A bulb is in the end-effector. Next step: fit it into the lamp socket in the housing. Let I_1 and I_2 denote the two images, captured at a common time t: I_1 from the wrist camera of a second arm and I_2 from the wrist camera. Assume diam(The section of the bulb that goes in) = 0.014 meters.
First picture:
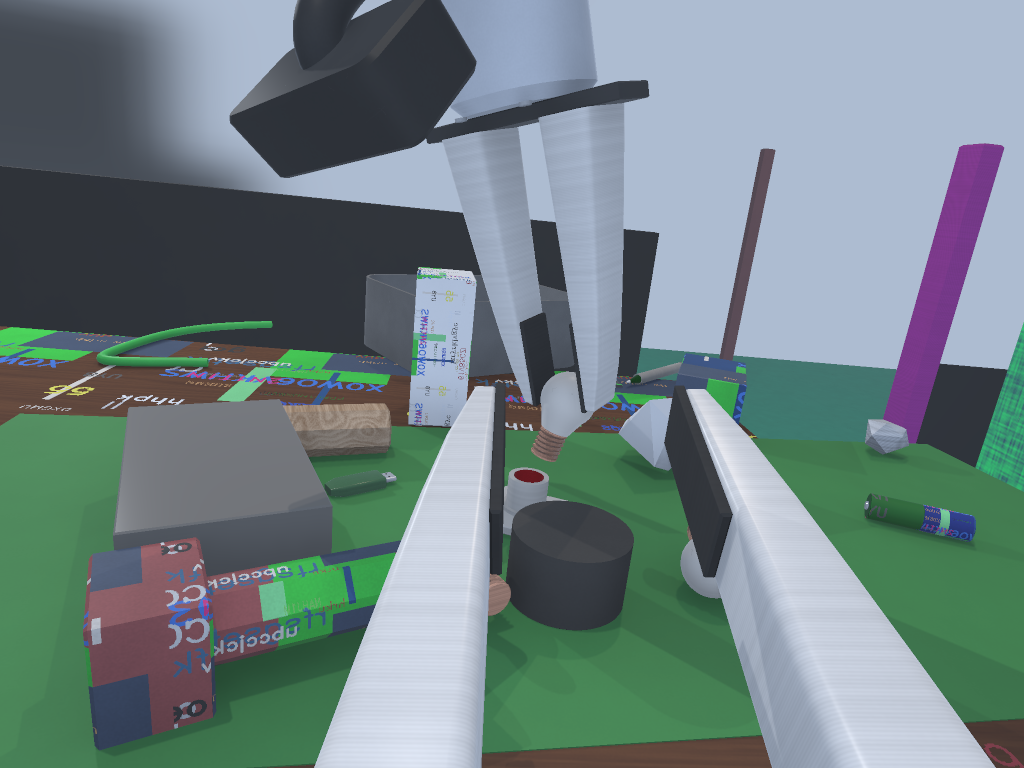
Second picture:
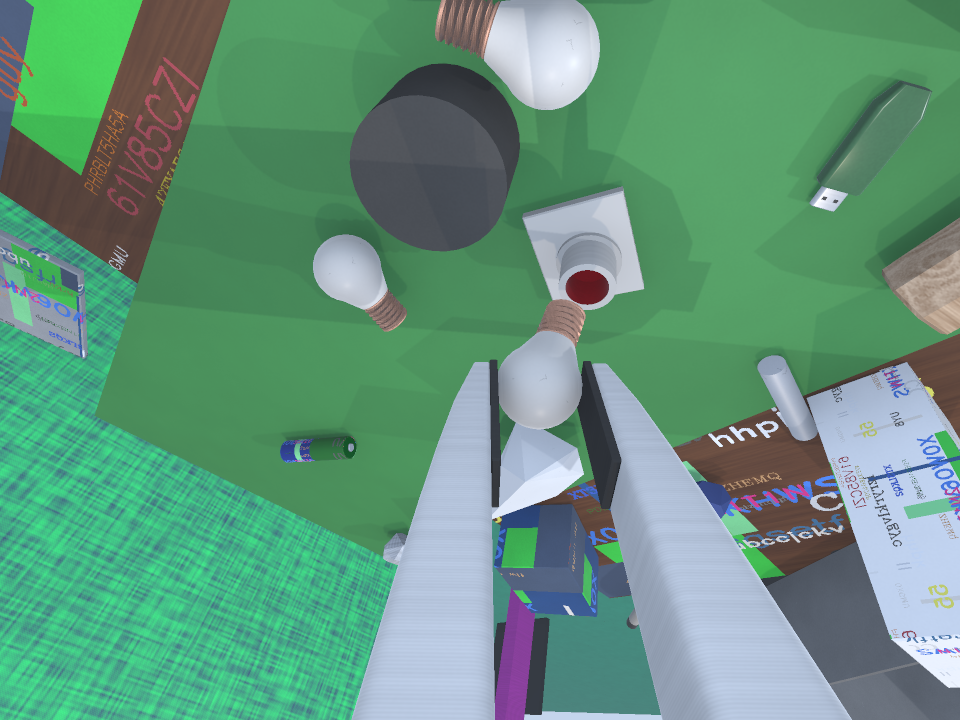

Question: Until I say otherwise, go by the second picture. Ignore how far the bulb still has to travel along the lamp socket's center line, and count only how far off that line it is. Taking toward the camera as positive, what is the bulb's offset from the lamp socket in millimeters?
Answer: -1 mm
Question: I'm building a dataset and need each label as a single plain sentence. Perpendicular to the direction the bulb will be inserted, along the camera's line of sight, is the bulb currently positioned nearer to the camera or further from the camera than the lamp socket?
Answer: It is positioned further from the camera.
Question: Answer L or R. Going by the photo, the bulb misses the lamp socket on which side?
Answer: L
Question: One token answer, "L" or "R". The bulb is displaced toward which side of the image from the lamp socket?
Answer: L
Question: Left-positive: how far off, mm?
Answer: 6 mm
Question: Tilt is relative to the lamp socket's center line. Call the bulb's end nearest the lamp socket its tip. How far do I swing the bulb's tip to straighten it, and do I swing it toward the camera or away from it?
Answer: 12°, away from the camera
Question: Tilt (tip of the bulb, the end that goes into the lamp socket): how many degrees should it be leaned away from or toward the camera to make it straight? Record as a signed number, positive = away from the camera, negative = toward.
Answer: 12°
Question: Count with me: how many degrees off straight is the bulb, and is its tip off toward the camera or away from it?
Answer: 12 degrees, toward the camera.
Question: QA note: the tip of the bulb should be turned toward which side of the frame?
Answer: Left
